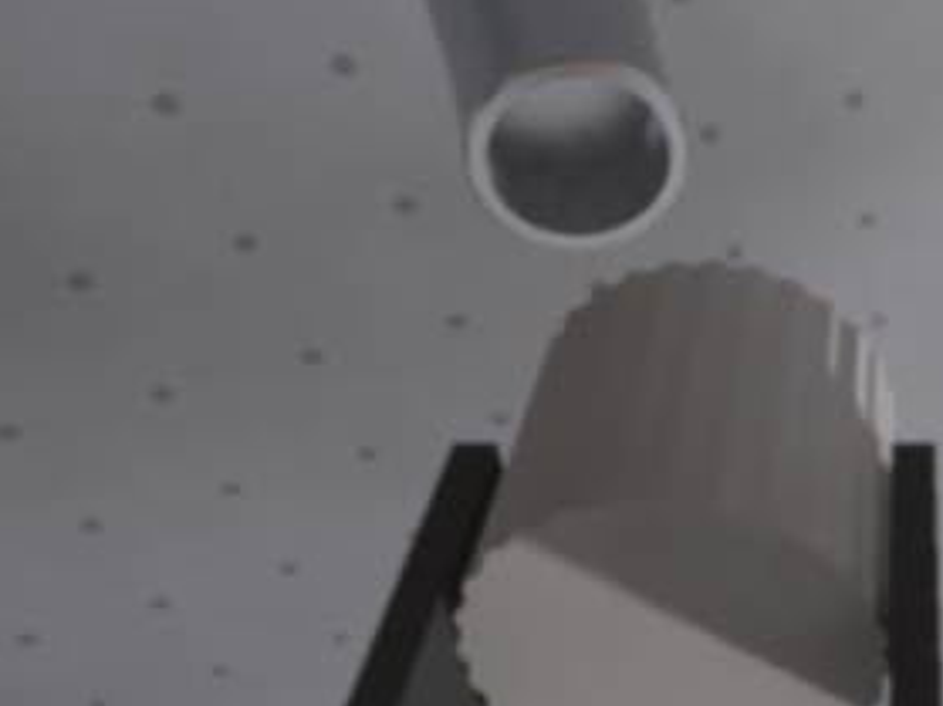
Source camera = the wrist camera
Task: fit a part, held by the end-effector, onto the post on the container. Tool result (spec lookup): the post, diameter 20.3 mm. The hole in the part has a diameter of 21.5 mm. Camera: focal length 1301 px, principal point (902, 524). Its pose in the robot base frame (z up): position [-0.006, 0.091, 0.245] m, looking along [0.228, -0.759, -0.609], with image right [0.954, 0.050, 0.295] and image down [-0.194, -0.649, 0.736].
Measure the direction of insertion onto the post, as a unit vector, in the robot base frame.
[0.00, 0.00, -1.00]

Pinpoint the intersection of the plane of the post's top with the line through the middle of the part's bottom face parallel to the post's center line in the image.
(644, 172)

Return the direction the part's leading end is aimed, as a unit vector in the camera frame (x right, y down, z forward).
[0.00, -0.67, 0.74]

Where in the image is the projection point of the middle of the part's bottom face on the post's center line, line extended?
(643, 405)

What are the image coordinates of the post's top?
(580, 160)

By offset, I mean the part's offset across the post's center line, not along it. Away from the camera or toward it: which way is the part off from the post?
away

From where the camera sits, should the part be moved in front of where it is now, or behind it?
in front

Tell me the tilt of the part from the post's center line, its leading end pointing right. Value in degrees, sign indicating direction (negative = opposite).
16

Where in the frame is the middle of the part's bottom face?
(718, 412)

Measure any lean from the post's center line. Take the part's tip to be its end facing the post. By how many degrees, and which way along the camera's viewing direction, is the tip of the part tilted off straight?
10° away from the camera
